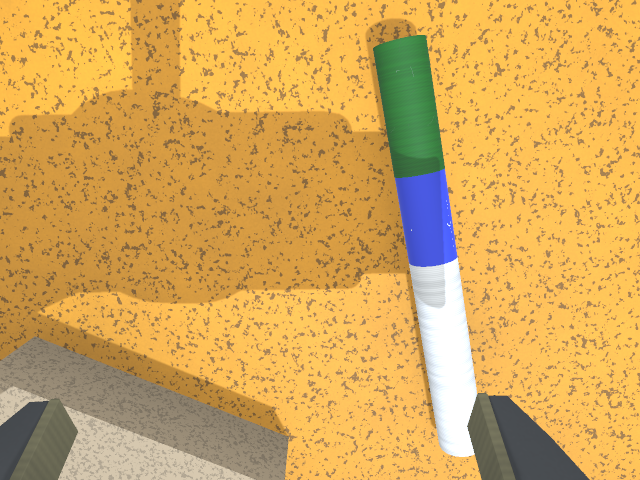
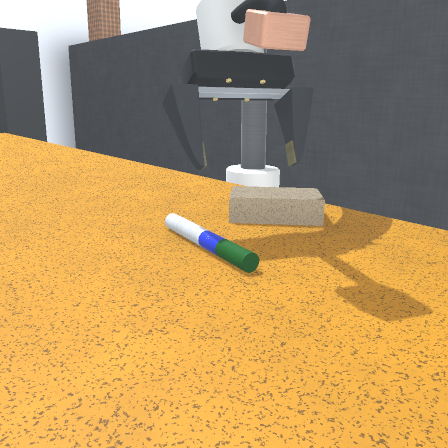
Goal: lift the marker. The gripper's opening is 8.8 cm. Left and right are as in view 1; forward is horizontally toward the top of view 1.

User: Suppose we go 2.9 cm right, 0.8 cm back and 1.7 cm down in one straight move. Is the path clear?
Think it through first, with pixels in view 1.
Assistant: Path of the gripper's tip: (270, 411) to (392, 402)
Height above the table: 6.9 cm to 5.2 cm
Nothing is in the way.
Answer: Yes
